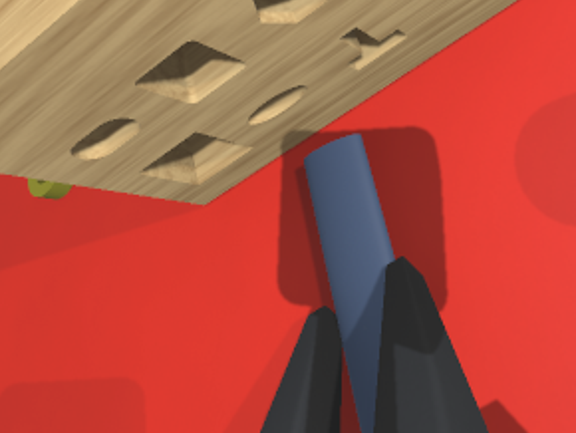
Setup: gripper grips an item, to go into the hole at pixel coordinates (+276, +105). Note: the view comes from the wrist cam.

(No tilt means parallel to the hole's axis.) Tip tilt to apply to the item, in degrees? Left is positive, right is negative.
+4.8°

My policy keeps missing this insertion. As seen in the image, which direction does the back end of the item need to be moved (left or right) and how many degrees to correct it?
Right, 4.8 degrees

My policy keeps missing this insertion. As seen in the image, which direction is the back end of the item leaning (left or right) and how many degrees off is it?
Left, 4.8 degrees

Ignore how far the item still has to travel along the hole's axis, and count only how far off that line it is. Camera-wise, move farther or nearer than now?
Nearer

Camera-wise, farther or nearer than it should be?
Farther

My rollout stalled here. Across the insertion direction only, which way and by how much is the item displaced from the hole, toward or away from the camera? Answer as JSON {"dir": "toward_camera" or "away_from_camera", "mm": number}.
{"dir": "away_from_camera", "mm": 16.7}

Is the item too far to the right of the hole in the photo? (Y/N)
Y

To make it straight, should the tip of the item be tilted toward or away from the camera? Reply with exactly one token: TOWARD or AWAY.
AWAY

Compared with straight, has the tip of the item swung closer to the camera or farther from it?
closer

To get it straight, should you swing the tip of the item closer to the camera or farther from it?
farther
